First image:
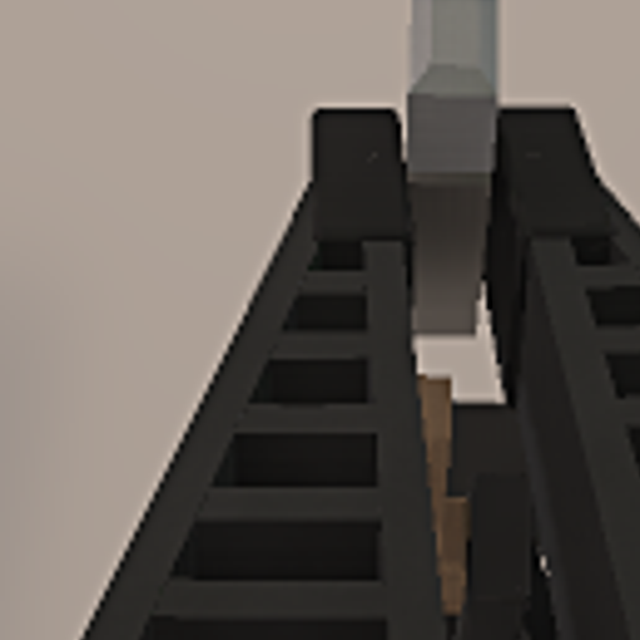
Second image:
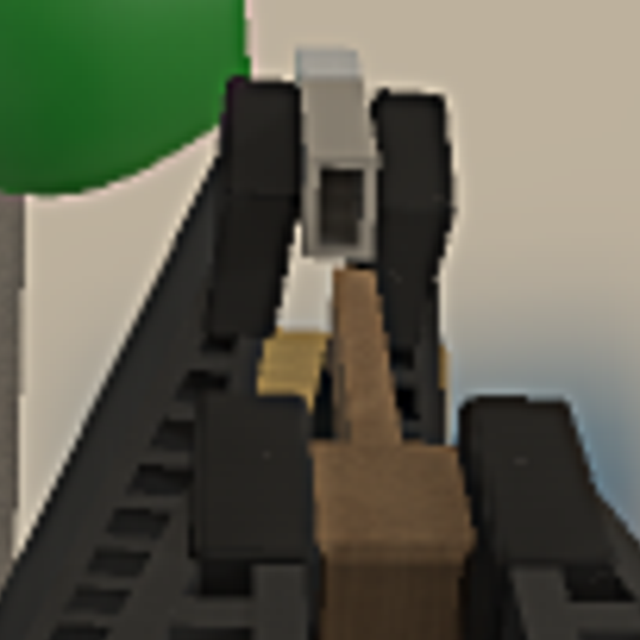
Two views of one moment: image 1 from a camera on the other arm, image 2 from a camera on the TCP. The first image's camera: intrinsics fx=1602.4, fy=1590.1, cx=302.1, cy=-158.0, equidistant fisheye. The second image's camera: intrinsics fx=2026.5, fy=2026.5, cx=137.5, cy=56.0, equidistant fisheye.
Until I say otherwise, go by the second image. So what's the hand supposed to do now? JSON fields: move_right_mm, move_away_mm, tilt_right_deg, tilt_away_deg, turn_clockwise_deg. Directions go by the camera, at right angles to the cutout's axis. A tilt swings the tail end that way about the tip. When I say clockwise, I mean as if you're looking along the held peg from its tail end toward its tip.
{"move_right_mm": 0.3, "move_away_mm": -0.2, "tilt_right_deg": 0, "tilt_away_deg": 0, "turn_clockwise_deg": 0}

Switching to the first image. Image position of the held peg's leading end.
[434, 405]

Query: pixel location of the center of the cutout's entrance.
[440, 288]

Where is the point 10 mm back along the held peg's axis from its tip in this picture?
[431, 445]

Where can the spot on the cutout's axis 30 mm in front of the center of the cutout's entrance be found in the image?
[431, 426]

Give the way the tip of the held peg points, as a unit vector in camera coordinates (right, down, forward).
[-0.03, -0.75, -0.66]

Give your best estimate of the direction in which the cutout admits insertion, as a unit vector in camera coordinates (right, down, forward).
[-0.03, -0.75, -0.66]

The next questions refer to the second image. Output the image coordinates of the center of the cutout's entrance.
[340, 208]

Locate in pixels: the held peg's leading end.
[350, 307]

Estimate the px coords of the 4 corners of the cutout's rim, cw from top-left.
[319, 167], [365, 168], [360, 248], [315, 247]

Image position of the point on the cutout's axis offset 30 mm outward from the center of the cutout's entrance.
[357, 331]

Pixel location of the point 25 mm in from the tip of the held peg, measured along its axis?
[367, 435]

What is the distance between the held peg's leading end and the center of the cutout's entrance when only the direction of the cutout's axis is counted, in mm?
24

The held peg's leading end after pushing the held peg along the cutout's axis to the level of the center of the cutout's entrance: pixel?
[338, 210]

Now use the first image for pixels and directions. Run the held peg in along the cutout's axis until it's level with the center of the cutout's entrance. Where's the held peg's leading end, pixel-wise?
[442, 290]
